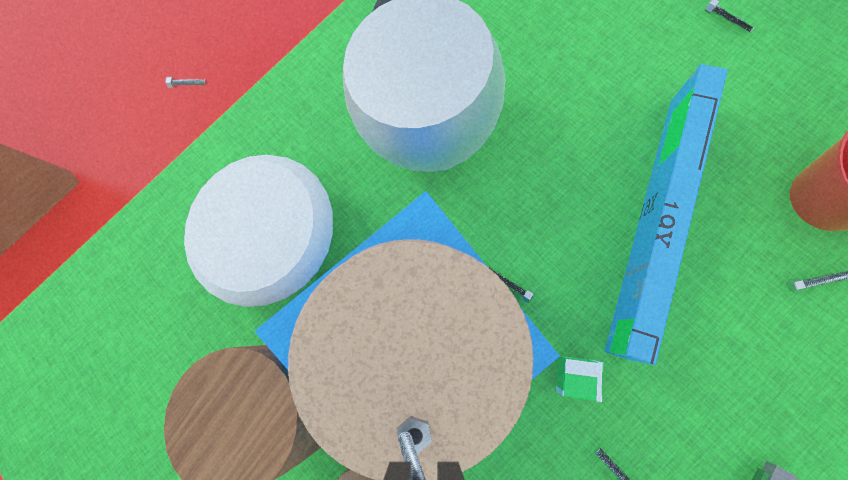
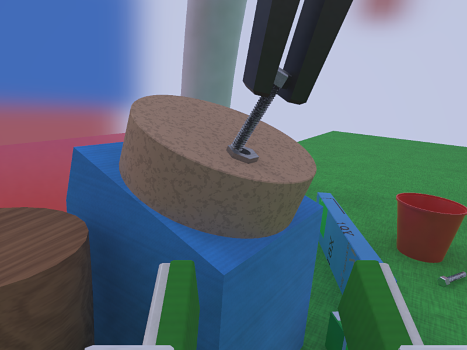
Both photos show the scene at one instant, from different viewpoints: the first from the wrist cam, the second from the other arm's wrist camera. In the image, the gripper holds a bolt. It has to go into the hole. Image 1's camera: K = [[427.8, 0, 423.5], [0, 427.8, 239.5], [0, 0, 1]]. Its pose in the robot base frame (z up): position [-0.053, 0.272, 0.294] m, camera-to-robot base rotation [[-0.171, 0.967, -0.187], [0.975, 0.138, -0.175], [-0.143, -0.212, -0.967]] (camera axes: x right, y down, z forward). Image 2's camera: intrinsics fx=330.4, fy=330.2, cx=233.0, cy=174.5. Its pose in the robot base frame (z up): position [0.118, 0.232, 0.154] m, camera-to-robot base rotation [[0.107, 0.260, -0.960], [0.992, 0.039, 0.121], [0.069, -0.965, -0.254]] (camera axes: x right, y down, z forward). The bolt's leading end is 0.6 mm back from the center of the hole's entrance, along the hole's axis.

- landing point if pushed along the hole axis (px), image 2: (235, 149)
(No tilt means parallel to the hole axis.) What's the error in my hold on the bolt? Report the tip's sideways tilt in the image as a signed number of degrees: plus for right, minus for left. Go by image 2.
-10.5°
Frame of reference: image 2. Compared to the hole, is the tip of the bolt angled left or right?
Left.
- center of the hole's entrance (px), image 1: (414, 436)
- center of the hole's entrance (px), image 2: (243, 151)
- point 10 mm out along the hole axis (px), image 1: (415, 451)
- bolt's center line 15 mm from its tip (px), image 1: (412, 464)
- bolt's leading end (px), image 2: (236, 148)
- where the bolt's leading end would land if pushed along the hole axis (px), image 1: (404, 436)
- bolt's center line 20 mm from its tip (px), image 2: (262, 105)
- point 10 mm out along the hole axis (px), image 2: (252, 128)
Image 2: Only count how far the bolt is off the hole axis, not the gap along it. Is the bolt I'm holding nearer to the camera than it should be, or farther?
It's nearer than it should be.
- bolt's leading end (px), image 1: (404, 437)
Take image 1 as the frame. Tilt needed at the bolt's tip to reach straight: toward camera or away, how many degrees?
Away, 5.8°
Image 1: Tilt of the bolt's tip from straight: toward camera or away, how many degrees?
Toward, 5.8°
